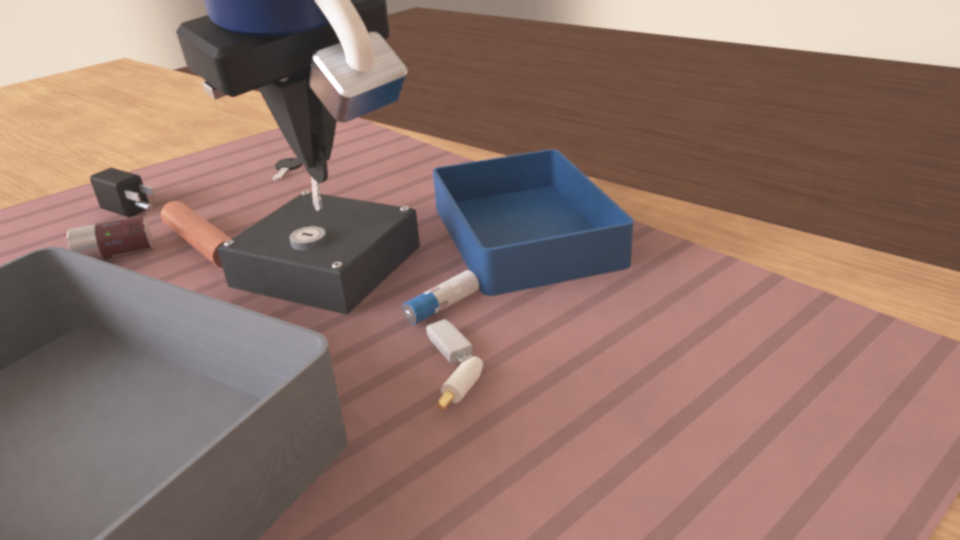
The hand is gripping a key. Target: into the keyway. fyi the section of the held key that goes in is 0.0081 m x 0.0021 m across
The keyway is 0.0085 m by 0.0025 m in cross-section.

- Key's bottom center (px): (318, 209)
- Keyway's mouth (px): (307, 234)
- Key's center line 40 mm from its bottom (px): (314, 155)
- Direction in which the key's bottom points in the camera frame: [-0.09, 0.77, 0.63]
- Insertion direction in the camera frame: [0.05, 0.86, 0.51]
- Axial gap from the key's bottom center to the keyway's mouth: 12 mm
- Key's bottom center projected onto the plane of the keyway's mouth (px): (321, 225)
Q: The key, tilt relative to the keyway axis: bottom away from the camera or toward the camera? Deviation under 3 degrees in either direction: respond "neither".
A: Away
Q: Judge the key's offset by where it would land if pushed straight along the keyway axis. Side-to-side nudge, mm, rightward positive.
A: -10 mm
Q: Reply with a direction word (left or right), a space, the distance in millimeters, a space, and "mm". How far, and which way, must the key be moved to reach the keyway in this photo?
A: left 10 mm
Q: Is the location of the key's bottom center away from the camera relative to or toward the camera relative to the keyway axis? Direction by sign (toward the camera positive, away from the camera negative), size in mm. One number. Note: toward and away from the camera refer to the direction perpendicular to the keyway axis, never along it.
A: -9
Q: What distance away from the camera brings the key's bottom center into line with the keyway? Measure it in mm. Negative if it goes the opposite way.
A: -9
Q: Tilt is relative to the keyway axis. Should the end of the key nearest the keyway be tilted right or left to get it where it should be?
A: right
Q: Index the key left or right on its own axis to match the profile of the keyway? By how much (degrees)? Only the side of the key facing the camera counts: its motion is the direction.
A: Can't tell exactly from this view: somewhere between 5 degrees right and 42 degrees right. I'd look again from closer, or from another side.
